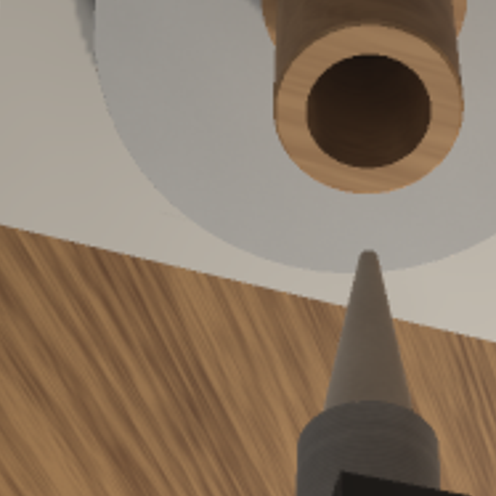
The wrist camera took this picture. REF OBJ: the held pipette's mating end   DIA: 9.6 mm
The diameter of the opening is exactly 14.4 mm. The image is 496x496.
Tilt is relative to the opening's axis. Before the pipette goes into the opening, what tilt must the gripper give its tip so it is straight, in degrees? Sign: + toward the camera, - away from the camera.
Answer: -6°
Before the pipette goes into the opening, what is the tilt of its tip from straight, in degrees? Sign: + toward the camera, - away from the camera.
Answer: +6°
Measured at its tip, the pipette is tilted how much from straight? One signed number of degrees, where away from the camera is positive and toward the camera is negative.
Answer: -6°
